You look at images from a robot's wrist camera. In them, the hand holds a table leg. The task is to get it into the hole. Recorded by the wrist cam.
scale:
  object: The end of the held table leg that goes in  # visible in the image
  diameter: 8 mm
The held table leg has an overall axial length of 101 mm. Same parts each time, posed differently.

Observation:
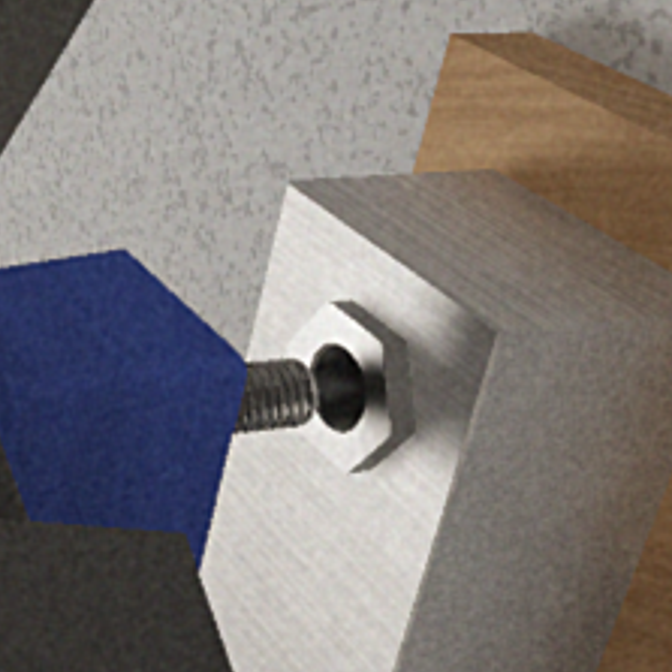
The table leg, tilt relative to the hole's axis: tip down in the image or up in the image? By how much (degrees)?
0°
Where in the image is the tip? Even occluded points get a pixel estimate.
(297, 391)
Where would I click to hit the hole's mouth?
(336, 387)

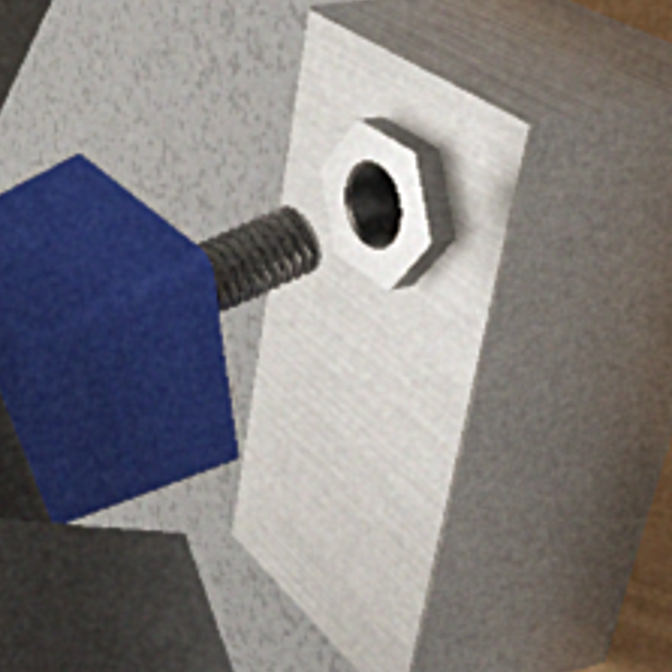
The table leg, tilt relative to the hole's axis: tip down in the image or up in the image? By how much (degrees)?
13° up
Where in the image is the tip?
(300, 237)
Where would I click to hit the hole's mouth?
(372, 205)

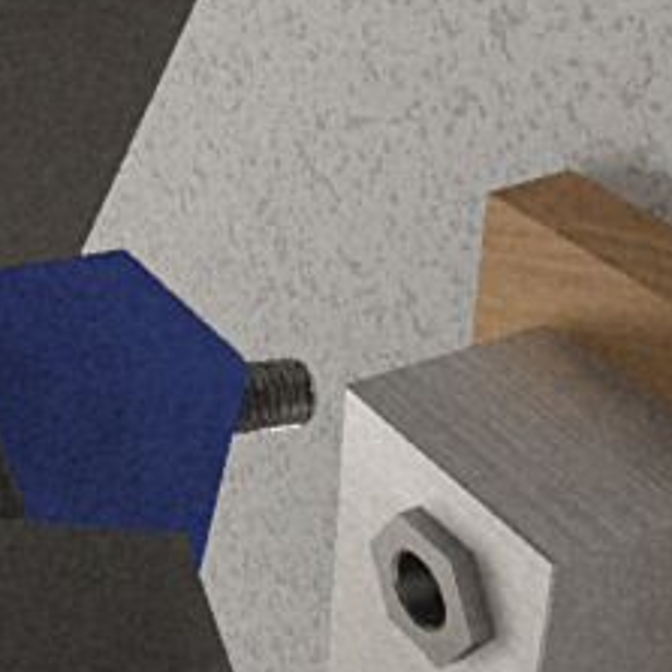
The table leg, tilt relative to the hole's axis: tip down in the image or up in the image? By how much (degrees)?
8° down
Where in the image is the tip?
(297, 391)
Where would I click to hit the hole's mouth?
(417, 590)

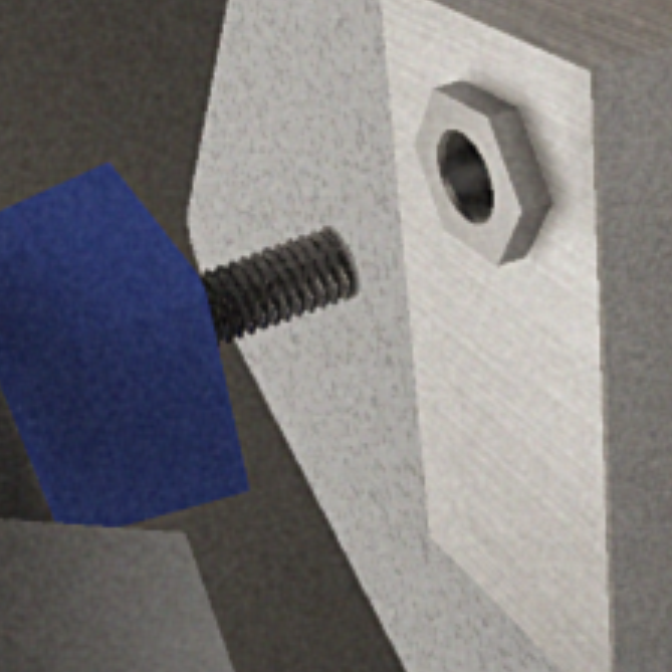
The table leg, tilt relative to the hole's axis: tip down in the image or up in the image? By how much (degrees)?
3° up
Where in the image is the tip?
(342, 260)
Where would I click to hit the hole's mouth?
(464, 176)
